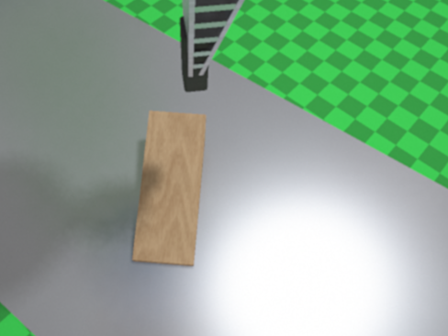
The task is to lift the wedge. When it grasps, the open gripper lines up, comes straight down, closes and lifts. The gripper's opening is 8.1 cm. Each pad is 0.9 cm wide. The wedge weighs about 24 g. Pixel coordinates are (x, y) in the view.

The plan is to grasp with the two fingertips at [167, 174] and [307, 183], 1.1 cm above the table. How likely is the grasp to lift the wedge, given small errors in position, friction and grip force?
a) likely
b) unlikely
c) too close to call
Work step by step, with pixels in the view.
Way in: a finger hits the wedge at [164, 159].
Answer: b
